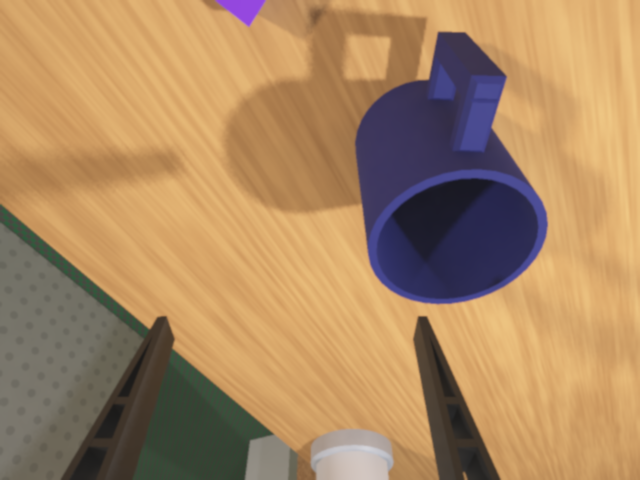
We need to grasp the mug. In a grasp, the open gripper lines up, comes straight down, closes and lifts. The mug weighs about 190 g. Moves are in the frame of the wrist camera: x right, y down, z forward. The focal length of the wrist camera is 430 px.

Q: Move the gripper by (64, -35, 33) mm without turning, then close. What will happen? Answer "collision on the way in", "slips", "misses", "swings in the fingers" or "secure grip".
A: secure grip

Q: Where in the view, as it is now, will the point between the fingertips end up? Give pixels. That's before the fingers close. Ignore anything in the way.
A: (455, 225)

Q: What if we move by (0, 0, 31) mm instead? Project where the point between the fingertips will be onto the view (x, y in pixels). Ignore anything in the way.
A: (297, 312)

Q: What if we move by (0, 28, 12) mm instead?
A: (295, 399)

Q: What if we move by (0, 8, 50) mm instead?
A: (299, 324)

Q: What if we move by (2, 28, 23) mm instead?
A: (302, 388)
